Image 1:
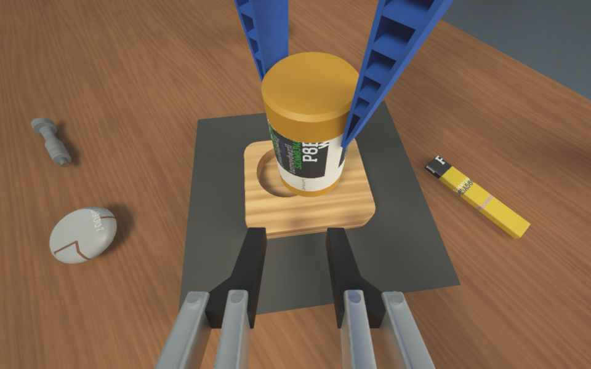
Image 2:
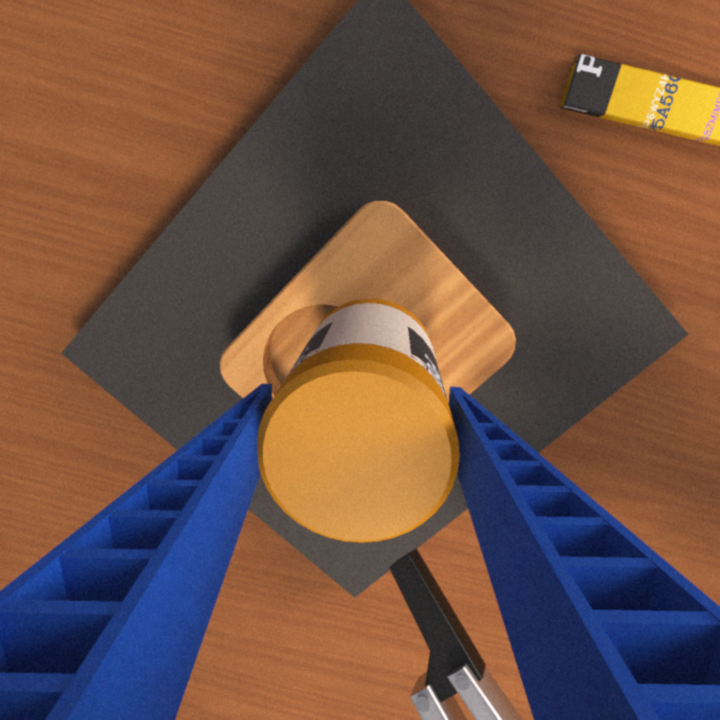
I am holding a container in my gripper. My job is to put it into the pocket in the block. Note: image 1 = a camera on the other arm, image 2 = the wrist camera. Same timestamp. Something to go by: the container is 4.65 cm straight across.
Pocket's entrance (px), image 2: (324, 365)
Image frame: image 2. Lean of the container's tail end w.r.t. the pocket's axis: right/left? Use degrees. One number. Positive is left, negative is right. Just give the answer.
2
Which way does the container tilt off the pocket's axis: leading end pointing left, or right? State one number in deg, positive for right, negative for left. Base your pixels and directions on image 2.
2
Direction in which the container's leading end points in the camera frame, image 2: [0.06, -0.30, 0.95]
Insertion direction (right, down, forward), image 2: [0.03, -0.30, 0.95]
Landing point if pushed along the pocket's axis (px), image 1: (309, 176)
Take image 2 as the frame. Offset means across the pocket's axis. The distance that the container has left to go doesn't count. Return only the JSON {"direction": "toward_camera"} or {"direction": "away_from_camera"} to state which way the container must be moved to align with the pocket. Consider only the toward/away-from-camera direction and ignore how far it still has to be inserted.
{"direction": "away_from_camera"}
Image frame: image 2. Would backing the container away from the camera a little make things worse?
No
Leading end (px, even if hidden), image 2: (370, 358)
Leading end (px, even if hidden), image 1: (310, 170)
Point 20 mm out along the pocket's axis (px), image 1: (285, 155)
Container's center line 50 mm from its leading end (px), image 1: (310, 124)
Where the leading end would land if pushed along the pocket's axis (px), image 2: (371, 351)
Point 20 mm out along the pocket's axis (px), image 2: (318, 382)
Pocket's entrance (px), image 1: (286, 169)
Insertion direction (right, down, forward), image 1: [0.01, 0.45, 0.89]
